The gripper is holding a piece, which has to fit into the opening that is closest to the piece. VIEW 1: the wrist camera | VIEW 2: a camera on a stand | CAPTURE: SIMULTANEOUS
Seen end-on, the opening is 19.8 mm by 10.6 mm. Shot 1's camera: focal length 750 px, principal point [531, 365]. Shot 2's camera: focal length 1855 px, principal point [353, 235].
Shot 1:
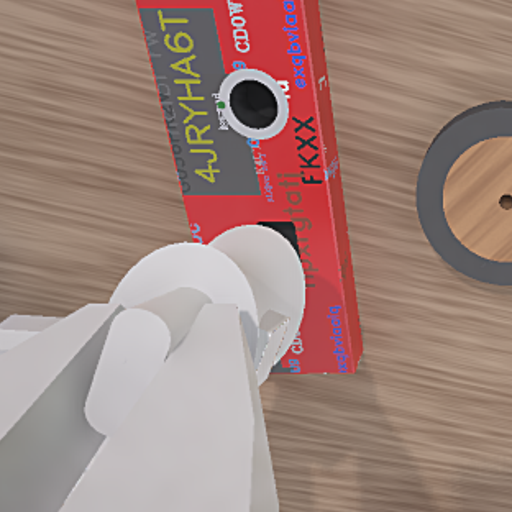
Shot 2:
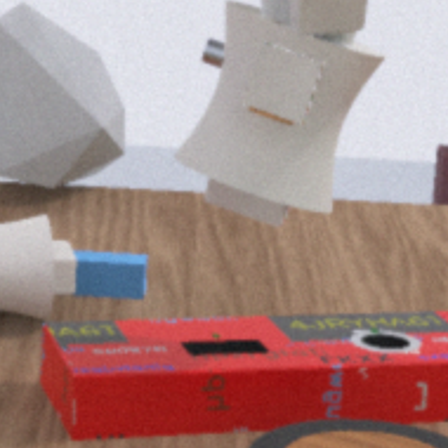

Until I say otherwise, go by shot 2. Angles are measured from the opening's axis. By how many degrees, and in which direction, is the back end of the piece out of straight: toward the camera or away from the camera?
2°, away from the camera
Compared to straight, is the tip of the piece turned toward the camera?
Yes
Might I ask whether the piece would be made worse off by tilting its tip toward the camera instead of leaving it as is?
Yes
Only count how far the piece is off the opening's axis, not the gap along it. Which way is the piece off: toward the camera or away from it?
Toward the camera, 2 mm.
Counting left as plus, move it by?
2 mm
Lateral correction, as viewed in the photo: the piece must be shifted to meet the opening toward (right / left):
Left
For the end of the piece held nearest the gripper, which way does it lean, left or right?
right
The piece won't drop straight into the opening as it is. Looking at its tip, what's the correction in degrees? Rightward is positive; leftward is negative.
+15°
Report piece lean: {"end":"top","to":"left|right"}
{"end":"top","to":"right"}
